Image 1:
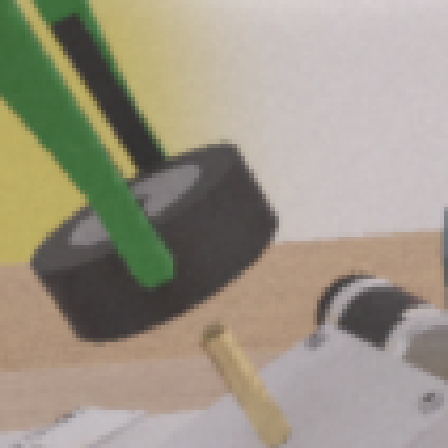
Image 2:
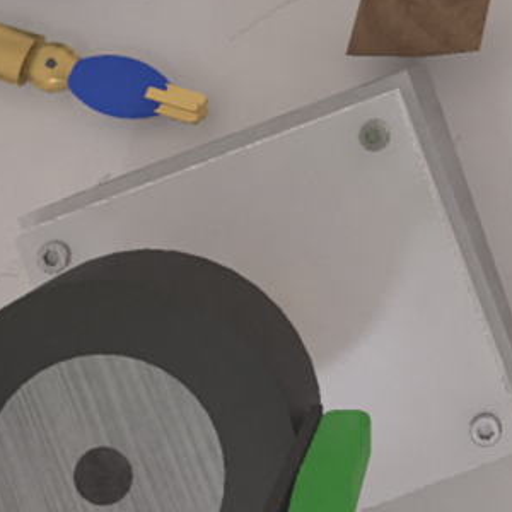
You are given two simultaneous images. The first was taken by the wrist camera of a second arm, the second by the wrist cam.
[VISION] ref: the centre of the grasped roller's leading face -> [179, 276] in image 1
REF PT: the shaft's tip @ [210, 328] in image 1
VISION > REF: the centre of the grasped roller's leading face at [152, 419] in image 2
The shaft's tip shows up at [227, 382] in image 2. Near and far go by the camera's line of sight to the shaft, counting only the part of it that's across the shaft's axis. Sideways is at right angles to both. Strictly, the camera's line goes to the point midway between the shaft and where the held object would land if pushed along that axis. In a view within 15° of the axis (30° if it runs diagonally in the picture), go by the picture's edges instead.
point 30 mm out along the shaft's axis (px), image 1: [128, 196]
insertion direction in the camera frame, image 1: [0.42, 0.84, 0.35]
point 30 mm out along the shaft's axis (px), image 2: [155, 480]
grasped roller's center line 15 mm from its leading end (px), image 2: [108, 470]
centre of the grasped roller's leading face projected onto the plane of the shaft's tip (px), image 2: [176, 391]
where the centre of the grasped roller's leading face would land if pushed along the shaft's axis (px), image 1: [204, 317]
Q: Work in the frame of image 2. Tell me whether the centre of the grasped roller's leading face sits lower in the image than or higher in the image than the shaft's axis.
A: lower
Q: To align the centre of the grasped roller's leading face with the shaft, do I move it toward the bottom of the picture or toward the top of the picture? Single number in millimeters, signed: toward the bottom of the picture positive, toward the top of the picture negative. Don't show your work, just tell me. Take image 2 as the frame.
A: -1.2
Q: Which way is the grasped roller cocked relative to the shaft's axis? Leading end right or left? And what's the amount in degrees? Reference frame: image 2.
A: 0 degrees
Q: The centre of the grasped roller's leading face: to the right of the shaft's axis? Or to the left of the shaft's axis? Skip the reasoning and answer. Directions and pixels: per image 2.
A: left
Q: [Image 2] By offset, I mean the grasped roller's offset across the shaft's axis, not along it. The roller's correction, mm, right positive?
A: 7.0 mm
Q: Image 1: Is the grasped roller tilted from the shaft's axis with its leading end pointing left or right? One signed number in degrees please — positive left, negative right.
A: 0
